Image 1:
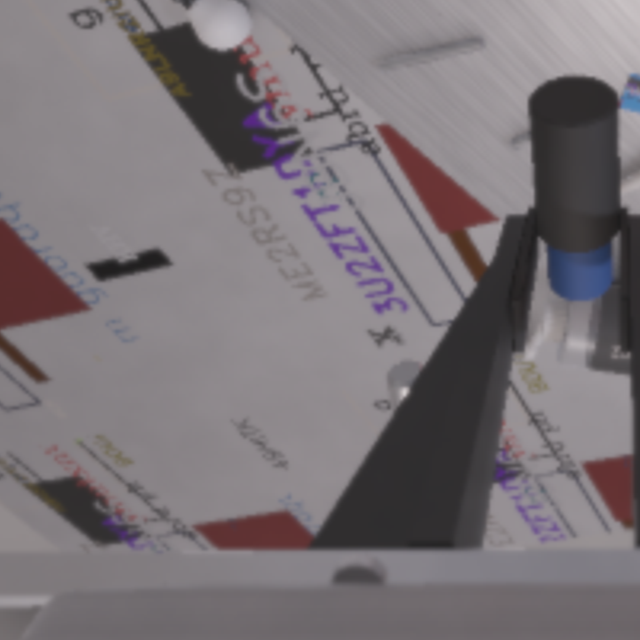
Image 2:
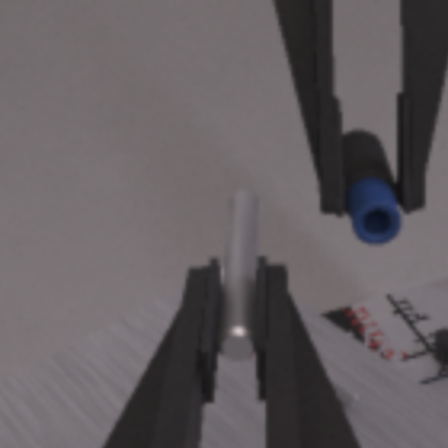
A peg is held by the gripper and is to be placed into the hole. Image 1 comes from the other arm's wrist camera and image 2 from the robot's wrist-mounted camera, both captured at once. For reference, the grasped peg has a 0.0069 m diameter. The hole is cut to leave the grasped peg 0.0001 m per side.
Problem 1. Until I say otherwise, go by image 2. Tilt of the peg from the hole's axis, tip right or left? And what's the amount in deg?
right, 1 deg
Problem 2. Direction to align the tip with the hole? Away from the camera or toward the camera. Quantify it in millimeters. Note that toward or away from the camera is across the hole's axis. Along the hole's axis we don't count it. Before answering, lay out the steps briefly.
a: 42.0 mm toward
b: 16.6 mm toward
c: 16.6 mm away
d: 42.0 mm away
Image 2: tip at (244, 202), hole at (377, 224)
Image 1: tip at (405, 370), hole at (580, 278)
Let g be the gap along the axis, d the offset away from image 2's camera, and s the offset to the right in image 2
s ≈ -29.7 mm
In image 2 it looks -12.5 mm out along the axis: 0.51 g + 0.85 d + 0.11 s = -12.5
In image 1 it looks 14.6 mm out along the axis: 0.71 g - 0.7 d + 0.13 s = 14.6
Solving: g = 9.6 mm, d = -16.6 mm
Answer: c
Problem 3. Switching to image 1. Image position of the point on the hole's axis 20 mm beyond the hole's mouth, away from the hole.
(583, 351)
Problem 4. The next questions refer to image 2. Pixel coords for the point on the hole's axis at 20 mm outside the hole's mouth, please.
(390, 269)
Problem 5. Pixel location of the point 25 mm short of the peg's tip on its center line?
(242, 256)
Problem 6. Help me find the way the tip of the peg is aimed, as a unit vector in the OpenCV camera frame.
[-0.01, -0.35, 0.94]
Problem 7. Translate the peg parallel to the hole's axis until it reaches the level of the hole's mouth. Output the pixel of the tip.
(244, 182)
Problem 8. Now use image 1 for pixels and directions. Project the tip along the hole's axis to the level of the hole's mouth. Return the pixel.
(398, 332)
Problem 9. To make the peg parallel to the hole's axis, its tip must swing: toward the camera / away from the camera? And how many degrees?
Hard to tell from this view: somewhere between 18 deg toward and 11 deg away. I'd look again from closer, or from another side.
